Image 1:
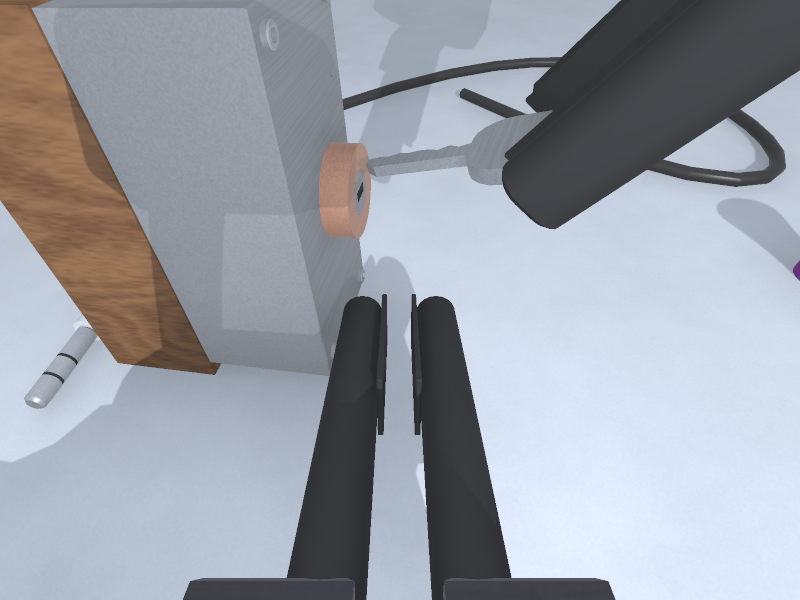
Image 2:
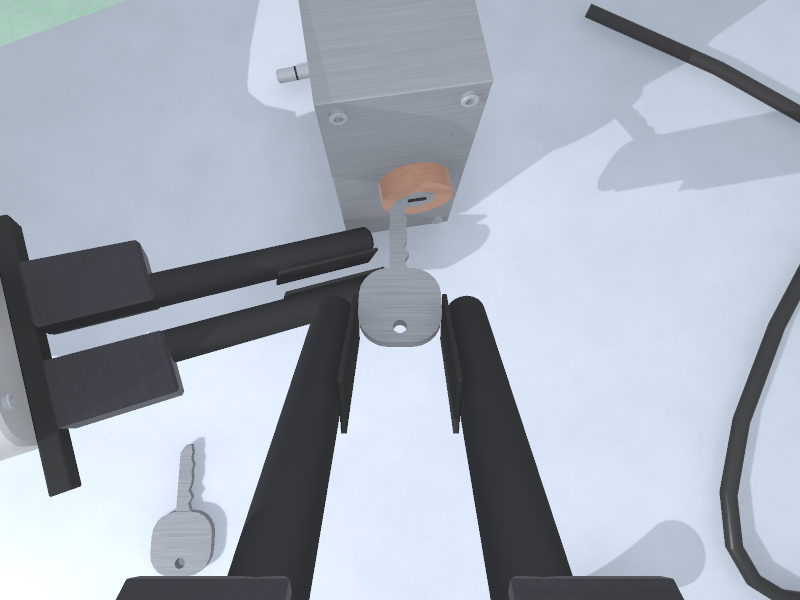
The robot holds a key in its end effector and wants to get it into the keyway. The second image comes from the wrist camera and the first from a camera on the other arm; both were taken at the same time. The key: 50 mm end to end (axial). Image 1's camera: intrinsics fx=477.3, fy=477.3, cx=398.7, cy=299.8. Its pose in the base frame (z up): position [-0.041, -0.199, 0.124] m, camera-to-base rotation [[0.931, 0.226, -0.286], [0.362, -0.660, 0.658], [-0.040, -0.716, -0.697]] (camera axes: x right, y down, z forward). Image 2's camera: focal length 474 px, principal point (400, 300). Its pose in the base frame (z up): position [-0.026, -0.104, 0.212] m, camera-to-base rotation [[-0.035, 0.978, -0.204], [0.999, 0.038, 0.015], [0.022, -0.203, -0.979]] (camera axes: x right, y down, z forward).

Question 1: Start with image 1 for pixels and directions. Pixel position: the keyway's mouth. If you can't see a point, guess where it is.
(360, 191)
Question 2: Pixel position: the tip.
(368, 166)
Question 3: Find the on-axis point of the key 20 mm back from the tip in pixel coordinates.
(445, 156)
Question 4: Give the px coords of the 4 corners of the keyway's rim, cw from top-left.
(362, 180), (363, 190), (358, 203), (356, 193)
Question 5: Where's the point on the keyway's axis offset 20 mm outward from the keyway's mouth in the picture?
(432, 196)
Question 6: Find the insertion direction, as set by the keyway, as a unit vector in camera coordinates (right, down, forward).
[-0.98, -0.09, 0.15]
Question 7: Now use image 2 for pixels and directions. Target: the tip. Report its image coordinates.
(399, 202)
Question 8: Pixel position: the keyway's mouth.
(417, 199)
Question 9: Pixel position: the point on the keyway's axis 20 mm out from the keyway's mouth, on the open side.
(427, 252)
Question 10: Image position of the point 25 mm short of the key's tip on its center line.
(399, 267)
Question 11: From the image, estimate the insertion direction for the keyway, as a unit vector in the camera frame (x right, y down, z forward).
[-0.16, -0.97, 0.20]
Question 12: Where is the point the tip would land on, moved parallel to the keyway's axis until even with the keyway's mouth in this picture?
(397, 188)
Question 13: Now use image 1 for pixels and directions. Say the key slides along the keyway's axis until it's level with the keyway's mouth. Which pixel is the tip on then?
(348, 165)
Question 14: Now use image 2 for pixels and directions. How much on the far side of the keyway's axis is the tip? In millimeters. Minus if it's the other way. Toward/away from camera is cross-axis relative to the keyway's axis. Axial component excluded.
-12.6
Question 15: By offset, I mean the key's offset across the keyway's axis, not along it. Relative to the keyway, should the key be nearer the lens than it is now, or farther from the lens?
Farther
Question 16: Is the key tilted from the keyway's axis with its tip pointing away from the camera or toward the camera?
away
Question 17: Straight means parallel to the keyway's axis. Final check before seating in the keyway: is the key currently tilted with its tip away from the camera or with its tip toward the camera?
It is tilted with its tip 16.5° away from the camera.
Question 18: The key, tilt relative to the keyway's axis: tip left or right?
right
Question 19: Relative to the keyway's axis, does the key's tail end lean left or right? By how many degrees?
7.7° left
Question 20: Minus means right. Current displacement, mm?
5.9 mm
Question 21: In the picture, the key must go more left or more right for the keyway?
More right
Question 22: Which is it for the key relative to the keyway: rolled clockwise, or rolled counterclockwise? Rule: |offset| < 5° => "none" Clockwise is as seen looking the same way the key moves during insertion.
none
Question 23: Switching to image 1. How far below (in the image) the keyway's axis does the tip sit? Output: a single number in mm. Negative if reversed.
-6.5
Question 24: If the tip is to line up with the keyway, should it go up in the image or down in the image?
down
